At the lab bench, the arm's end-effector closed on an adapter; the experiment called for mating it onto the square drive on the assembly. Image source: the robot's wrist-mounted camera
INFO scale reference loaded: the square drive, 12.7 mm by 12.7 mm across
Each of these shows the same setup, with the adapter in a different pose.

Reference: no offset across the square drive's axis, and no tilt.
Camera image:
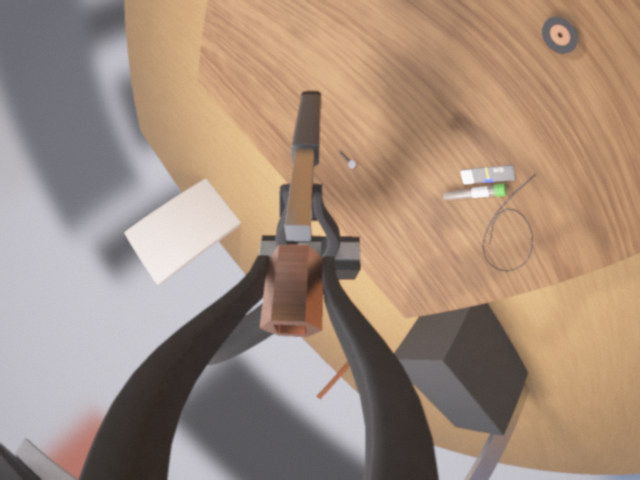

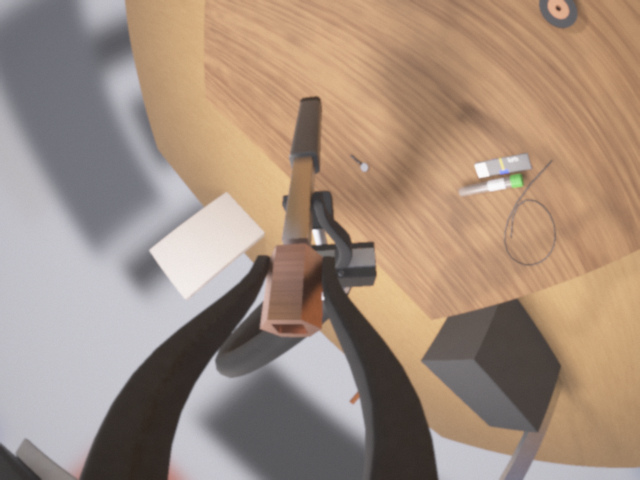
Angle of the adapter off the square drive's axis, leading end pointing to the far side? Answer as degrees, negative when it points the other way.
0
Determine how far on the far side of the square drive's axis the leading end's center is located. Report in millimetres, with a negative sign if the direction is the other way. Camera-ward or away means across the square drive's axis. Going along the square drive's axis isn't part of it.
0
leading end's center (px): (295, 257)
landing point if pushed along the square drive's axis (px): (296, 246)
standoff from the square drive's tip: 7 mm
